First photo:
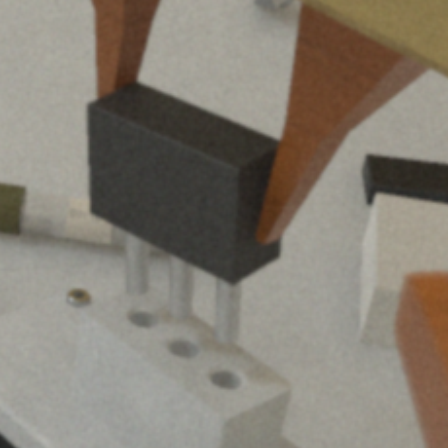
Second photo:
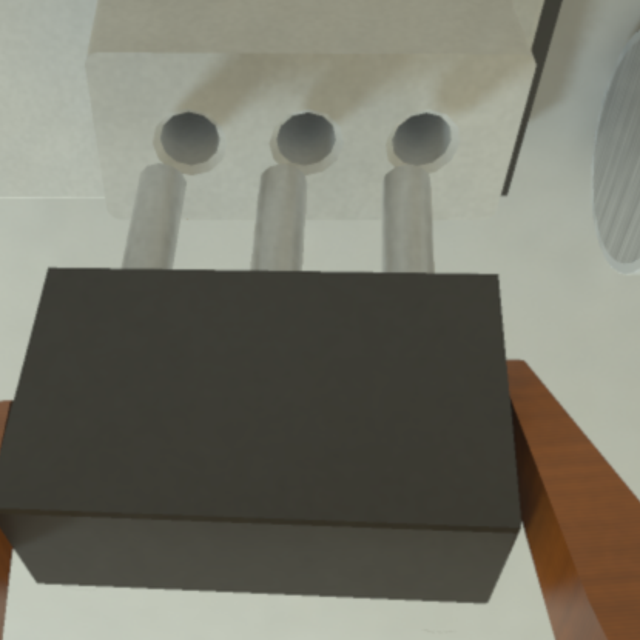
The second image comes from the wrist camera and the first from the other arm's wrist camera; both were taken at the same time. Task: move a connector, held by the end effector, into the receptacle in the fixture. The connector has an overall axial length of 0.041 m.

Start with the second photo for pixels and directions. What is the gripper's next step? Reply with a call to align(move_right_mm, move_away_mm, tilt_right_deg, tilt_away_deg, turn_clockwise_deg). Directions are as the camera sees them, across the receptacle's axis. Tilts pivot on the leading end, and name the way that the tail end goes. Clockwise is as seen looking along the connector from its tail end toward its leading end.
align(2.6, 0.3, 5, -5, 4)
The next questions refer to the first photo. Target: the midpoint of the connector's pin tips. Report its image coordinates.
(180, 312)
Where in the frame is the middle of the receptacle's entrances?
(184, 346)
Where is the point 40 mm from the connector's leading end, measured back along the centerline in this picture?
(184, 127)
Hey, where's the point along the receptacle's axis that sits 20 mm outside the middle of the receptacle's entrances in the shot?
(200, 261)
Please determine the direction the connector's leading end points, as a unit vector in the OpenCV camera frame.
[0.05, 0.76, 0.64]
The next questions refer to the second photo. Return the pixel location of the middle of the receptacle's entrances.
(306, 143)
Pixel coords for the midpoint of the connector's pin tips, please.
(283, 183)
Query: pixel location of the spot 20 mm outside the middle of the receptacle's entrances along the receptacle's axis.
(316, 273)
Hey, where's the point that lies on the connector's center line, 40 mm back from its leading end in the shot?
(253, 549)
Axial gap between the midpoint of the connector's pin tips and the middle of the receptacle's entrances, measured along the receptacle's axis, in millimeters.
6.7 mm
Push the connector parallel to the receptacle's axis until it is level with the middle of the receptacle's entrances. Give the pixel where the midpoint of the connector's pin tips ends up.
(281, 143)
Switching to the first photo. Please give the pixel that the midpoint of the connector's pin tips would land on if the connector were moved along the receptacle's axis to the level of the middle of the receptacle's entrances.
(176, 340)
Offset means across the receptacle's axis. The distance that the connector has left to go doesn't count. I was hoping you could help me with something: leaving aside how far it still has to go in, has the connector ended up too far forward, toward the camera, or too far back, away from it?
back
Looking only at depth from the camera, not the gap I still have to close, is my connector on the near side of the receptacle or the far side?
It's on the far side.
